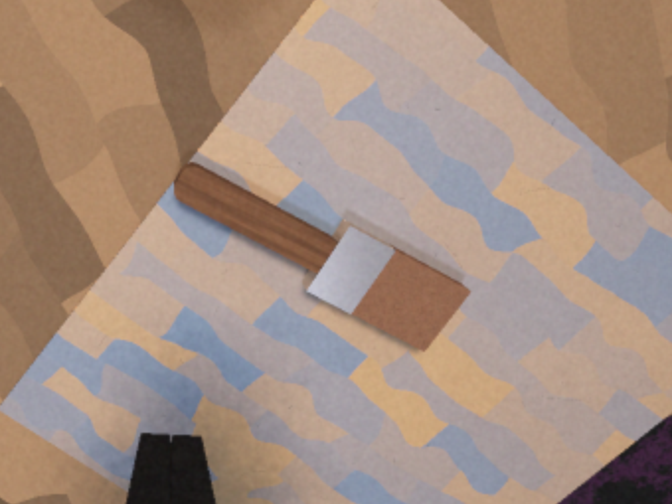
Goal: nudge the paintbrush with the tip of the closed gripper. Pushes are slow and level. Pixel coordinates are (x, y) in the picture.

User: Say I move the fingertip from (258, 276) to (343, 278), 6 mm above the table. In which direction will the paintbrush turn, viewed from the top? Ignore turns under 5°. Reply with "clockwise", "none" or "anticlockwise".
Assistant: anticlockwise

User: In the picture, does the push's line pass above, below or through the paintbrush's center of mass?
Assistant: Below it

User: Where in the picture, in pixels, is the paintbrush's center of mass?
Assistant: (332, 259)
